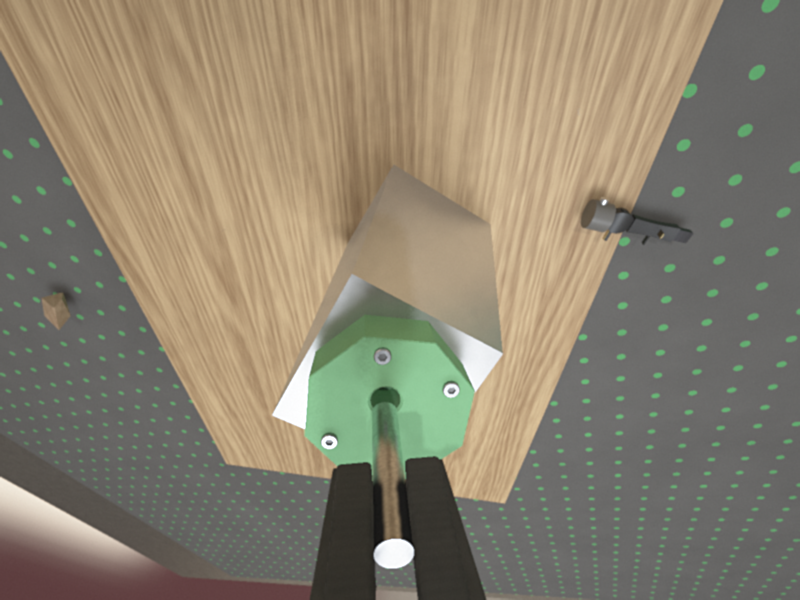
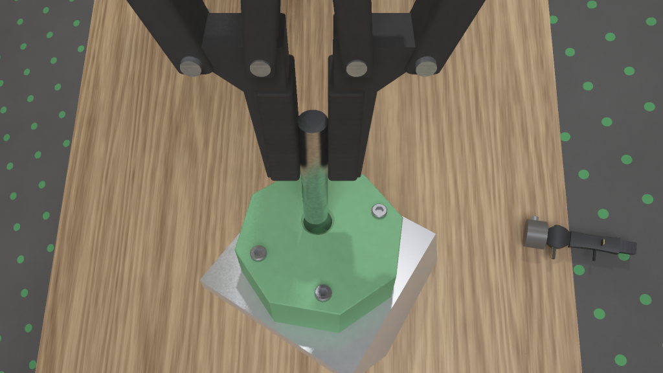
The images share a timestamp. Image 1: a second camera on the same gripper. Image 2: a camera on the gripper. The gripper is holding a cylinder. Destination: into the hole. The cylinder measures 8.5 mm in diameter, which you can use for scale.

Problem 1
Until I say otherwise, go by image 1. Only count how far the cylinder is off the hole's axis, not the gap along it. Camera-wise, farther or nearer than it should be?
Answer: Farther
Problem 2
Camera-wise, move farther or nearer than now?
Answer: Nearer
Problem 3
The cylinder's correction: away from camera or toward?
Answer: Toward the camera.
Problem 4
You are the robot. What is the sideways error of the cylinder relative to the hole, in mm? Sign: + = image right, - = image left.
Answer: -1 mm
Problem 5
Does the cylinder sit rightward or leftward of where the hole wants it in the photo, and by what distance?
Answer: Leftward, 1 mm
